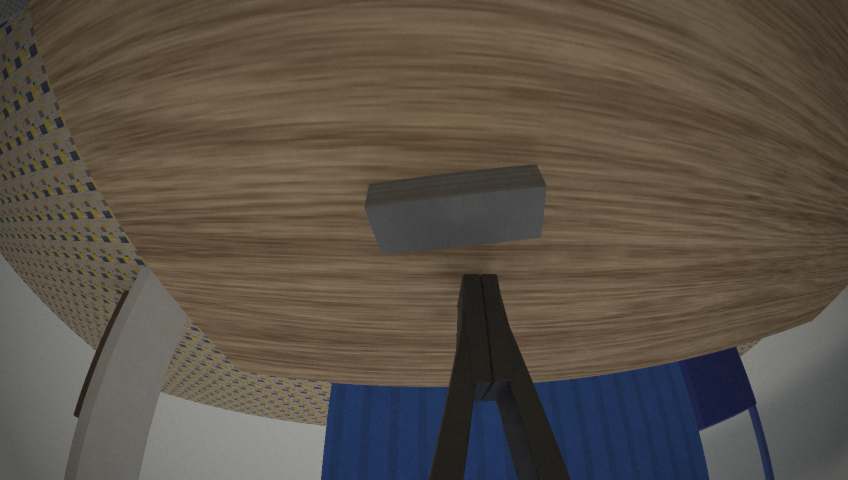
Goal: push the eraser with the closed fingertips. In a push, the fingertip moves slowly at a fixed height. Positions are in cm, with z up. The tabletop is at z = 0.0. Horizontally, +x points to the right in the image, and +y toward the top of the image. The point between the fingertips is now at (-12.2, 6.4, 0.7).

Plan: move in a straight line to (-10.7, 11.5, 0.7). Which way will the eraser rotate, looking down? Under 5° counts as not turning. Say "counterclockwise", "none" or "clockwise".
counterclockwise
